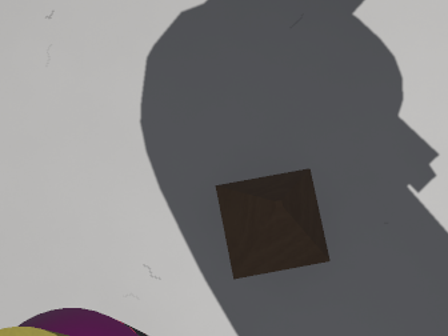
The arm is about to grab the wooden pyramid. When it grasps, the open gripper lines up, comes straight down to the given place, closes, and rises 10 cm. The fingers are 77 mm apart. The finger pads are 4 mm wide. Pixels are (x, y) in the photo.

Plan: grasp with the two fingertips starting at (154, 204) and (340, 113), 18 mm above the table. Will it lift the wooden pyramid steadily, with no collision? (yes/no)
no
